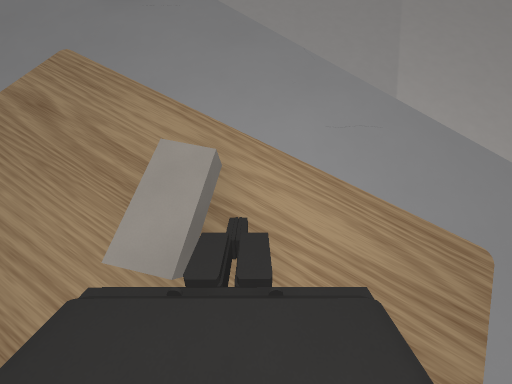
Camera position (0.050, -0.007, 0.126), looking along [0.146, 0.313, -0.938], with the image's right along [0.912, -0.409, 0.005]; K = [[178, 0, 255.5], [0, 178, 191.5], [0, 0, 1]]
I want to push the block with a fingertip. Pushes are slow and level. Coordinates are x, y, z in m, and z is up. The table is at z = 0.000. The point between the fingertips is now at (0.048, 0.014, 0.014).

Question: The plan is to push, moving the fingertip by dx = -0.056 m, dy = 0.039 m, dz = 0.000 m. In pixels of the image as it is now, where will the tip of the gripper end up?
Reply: (135, 206)

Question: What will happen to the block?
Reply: It slides, and turns clockwise by about 55° (seen from above).

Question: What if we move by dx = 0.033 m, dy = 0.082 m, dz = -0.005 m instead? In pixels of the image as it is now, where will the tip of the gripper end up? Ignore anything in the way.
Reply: (238, 119)
